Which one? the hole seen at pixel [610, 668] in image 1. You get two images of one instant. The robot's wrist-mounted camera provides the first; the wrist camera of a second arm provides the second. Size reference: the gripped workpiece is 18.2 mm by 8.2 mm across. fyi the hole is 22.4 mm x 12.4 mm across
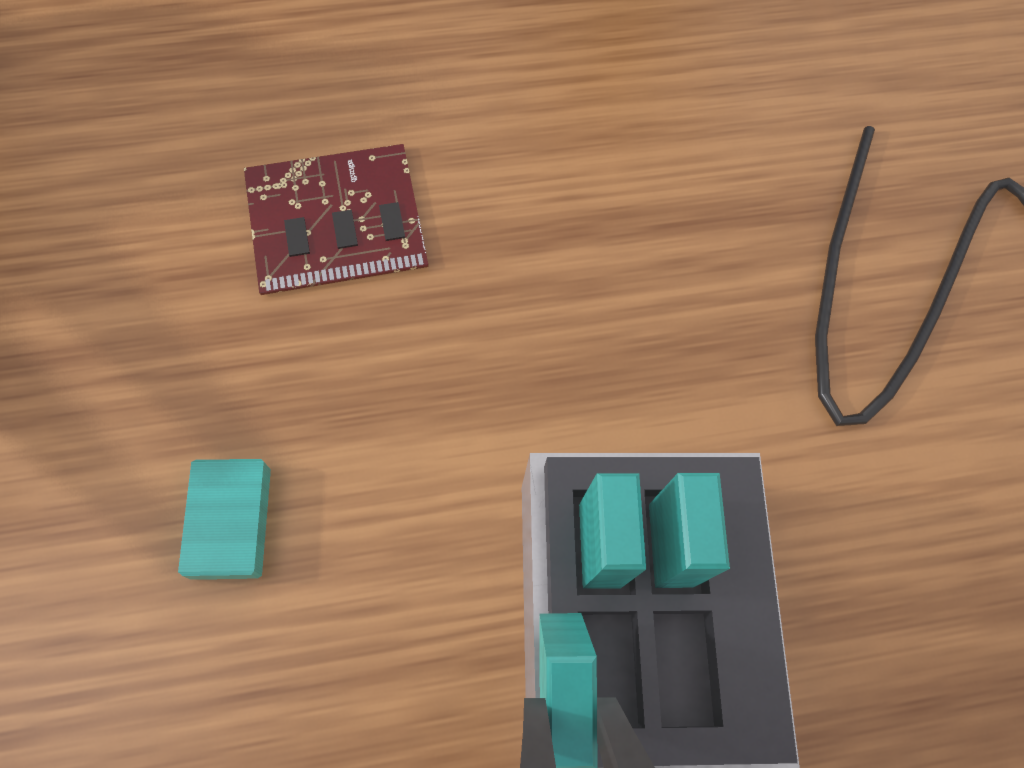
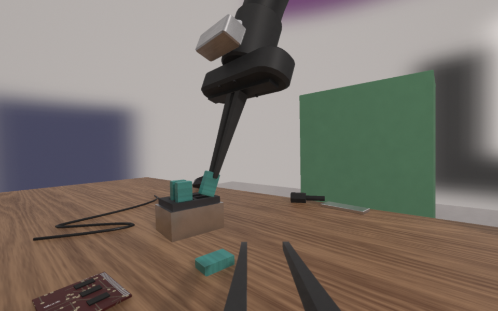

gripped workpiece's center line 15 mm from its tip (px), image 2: (209, 183)
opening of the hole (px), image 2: (203, 196)
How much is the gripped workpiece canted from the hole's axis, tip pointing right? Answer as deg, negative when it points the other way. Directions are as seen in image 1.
2
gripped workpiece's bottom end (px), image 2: (205, 195)
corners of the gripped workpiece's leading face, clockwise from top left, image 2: (198, 193), (210, 196), (212, 197), (201, 194)
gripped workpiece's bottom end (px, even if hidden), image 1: (560, 658)
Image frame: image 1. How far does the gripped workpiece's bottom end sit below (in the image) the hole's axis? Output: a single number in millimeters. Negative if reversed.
-2
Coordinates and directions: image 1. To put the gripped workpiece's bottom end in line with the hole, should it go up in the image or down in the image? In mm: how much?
2 mm down
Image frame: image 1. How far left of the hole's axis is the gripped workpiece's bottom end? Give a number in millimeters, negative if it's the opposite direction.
11
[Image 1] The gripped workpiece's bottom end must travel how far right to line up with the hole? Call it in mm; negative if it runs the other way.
11
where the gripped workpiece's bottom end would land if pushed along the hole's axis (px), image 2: (205, 198)
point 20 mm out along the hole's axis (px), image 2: (202, 181)
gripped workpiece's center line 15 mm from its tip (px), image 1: (565, 684)
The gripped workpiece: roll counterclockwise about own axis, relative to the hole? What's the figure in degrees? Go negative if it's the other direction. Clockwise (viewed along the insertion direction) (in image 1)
0
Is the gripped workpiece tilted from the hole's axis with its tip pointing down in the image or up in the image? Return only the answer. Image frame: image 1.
up
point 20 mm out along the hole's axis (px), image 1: (628, 664)
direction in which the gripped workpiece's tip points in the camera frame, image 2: [-0.26, 0.95, -0.16]
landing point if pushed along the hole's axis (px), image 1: (558, 659)
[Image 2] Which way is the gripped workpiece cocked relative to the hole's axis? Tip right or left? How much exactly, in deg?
18° left
